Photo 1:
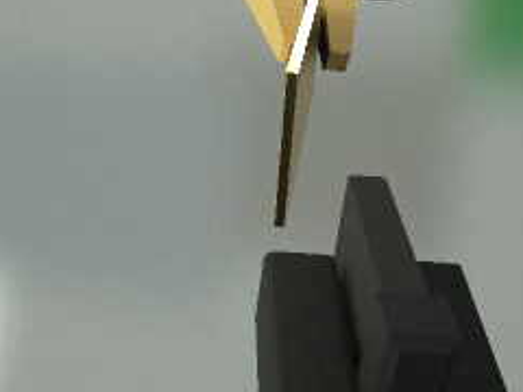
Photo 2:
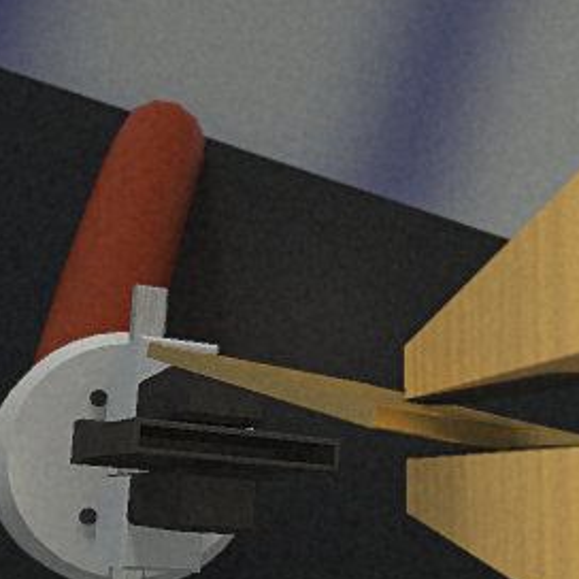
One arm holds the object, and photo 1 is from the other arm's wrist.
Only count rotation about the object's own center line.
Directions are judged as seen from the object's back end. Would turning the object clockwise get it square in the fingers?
no
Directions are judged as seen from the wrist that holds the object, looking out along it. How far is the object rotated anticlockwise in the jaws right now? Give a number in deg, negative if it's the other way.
-8.3
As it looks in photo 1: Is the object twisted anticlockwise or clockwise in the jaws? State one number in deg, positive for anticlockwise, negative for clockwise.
8.3
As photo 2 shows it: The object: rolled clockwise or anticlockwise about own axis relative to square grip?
clockwise
